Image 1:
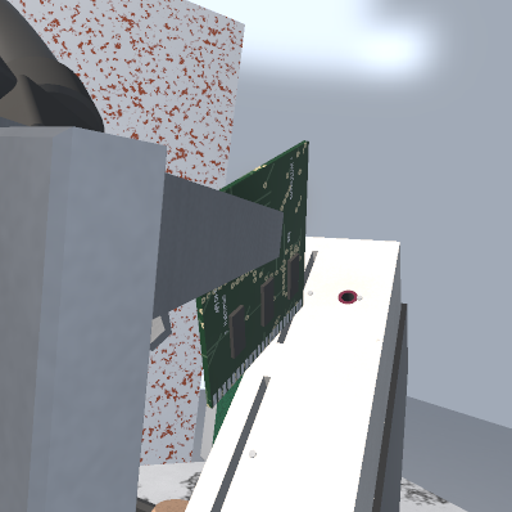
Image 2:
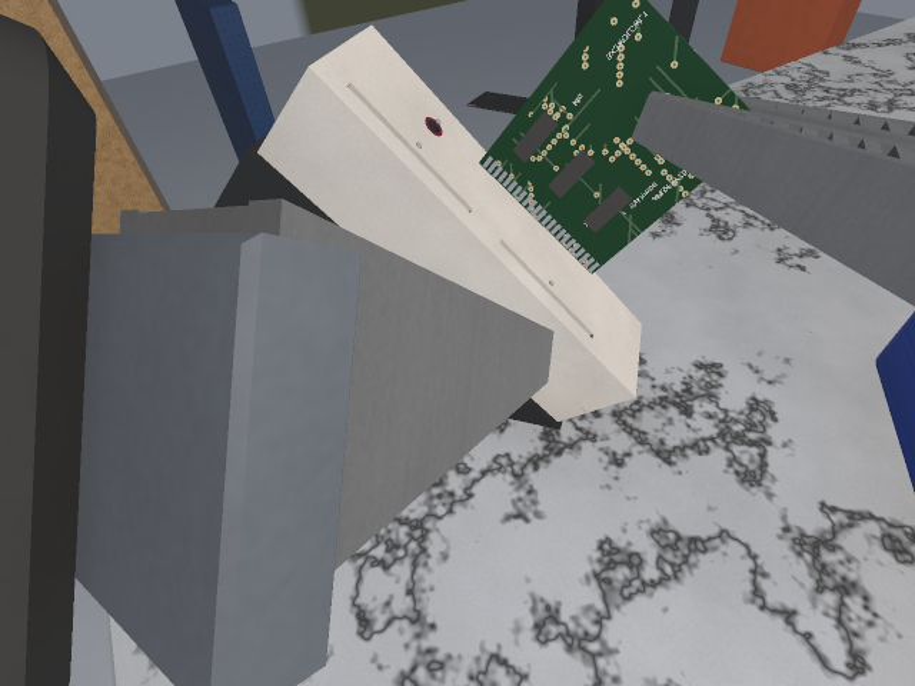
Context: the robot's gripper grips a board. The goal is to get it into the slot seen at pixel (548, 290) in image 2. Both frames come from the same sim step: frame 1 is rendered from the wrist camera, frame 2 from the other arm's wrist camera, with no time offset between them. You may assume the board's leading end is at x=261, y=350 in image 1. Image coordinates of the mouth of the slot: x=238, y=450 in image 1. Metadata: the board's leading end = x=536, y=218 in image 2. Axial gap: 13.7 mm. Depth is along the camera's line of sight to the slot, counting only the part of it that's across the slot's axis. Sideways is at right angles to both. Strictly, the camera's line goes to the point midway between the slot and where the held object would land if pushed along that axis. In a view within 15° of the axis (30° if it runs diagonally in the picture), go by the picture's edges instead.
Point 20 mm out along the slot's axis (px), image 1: x=221, y=406
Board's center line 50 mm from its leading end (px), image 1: x=257, y=188
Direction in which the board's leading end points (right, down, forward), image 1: [0.02, 0.87, 0.49]
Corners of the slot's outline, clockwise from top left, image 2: x=501, y=238, x=593, y=333, x=592, y=338, x=499, y=242
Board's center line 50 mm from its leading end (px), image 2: x=678, y=71
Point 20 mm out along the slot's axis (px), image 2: x=599, y=262
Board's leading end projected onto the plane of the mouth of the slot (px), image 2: x=503, y=241
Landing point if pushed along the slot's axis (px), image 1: x=269, y=380
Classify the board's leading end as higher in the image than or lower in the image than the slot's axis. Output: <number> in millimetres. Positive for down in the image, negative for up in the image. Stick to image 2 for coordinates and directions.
-21.4
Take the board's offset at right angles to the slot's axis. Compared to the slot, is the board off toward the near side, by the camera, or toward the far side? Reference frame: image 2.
Toward the near side, 8.0 mm.
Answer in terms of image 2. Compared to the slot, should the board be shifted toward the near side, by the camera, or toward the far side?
Toward the far side, 8.0 mm.
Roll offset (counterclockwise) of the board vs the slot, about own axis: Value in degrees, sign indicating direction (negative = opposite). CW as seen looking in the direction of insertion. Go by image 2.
-13
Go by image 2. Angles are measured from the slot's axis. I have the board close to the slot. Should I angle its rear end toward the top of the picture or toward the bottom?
Bottom
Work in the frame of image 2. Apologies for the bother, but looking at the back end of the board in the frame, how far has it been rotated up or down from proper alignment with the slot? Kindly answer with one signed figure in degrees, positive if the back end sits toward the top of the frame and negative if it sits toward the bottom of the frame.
+11°
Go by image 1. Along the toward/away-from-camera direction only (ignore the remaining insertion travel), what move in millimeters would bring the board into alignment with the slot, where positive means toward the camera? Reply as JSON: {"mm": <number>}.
{"mm": 17.8}
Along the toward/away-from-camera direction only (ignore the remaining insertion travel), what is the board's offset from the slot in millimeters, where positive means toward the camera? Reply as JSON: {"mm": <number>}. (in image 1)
{"mm": -17.8}
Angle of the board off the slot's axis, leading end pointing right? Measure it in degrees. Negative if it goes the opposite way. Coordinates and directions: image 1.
-11
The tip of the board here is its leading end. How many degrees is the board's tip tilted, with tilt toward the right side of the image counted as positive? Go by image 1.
-11°
